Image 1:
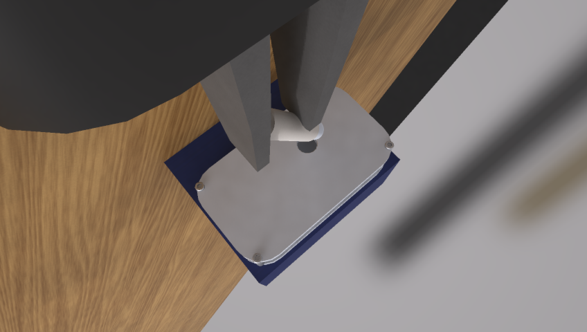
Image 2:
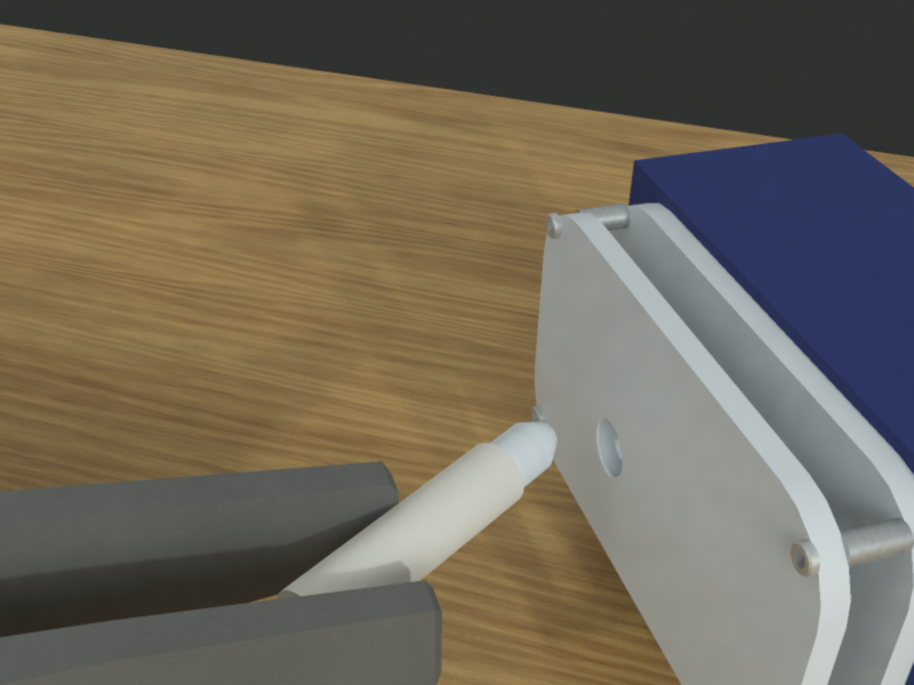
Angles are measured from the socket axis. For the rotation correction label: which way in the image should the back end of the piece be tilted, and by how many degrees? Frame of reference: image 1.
Right, 21°
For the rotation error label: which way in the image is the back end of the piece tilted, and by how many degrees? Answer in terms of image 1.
Left, 21°
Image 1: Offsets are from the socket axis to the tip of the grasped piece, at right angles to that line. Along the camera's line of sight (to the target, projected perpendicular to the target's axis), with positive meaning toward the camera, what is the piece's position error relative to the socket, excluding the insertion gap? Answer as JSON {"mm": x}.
{"mm": -3}
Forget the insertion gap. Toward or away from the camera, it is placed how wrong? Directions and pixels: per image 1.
Too far away from the camera
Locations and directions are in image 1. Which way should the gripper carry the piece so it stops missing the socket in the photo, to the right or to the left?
It should carry it to the left.
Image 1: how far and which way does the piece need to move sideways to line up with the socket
5 mm left
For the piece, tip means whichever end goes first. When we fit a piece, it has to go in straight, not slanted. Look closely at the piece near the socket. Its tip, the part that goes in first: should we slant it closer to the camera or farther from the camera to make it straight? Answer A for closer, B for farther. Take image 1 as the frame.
A
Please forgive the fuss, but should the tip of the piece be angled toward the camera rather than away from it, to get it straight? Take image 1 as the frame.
Yes
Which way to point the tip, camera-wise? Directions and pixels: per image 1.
Toward the camera.
